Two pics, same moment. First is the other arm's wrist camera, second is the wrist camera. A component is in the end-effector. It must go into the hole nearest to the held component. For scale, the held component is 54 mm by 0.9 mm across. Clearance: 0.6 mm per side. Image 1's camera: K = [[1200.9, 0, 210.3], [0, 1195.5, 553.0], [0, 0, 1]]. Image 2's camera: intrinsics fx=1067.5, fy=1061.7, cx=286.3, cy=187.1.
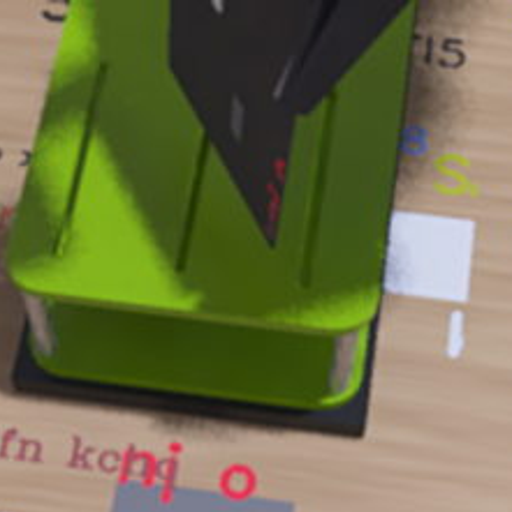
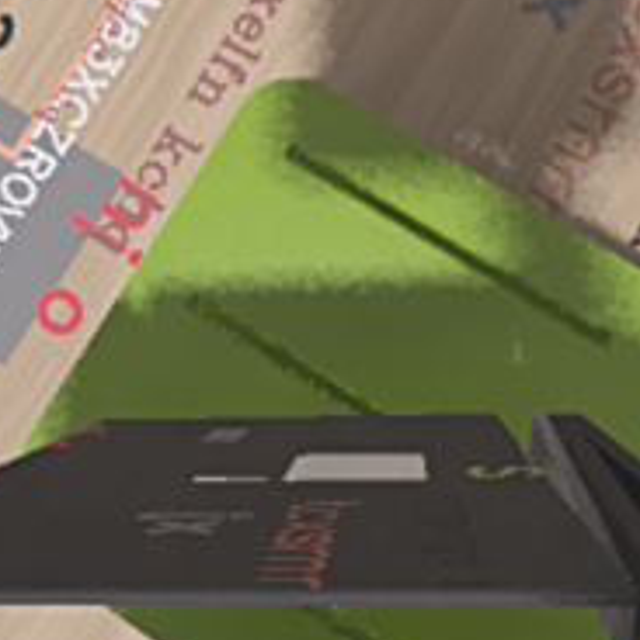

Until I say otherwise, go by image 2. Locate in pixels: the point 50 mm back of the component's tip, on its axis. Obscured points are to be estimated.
[244, 485]
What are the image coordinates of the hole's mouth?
[347, 399]
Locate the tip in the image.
[296, 419]
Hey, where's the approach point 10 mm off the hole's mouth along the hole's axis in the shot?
[344, 402]
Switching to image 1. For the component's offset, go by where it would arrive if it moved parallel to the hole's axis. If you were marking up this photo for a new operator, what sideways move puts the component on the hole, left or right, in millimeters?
Left, 4.6 mm
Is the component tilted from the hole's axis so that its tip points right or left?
left
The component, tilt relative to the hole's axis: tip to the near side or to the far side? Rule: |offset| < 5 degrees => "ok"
ok
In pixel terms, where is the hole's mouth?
[199, 168]
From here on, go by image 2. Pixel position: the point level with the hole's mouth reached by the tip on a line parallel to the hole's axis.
[302, 415]
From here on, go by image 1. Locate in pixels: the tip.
[219, 154]
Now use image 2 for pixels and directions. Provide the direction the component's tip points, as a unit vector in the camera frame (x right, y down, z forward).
[0.10, 0.10, 0.99]
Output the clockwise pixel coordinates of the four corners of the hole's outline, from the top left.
[197, 296], [512, 496], [505, 509], [190, 307]
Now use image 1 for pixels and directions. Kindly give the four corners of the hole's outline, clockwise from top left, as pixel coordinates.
[212, 75], [221, 76], [184, 268], [175, 267]
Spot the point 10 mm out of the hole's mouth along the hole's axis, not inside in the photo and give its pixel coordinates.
[198, 139]
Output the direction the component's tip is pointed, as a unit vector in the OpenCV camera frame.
[-0.05, 0.37, 0.93]
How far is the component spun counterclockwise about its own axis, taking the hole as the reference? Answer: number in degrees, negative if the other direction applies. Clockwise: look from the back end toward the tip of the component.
33
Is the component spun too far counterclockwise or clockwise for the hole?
Counterclockwise
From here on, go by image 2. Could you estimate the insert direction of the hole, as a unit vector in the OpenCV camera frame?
[0.09, 0.16, 0.98]
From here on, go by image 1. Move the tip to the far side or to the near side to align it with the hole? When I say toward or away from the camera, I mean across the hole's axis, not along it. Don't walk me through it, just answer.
far side
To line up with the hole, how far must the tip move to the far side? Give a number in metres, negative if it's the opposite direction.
0.0052
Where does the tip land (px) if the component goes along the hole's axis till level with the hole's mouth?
[219, 187]
